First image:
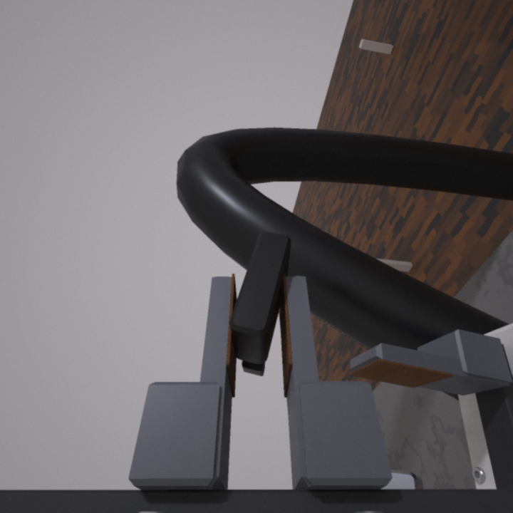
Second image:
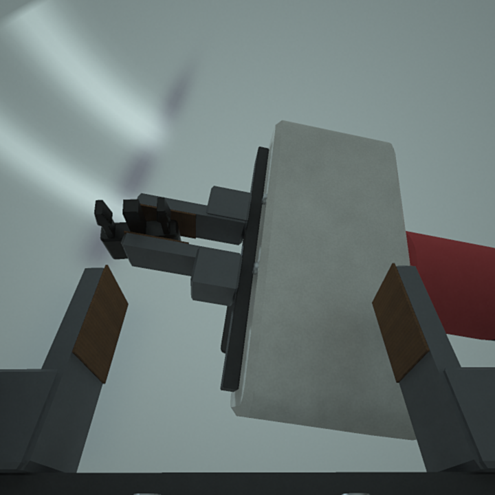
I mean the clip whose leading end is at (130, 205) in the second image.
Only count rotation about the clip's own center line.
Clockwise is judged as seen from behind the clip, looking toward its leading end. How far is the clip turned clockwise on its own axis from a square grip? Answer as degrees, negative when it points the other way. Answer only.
14
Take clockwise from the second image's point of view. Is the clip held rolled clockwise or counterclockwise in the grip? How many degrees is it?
counterclockwise, 14°
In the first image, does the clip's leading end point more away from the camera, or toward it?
away
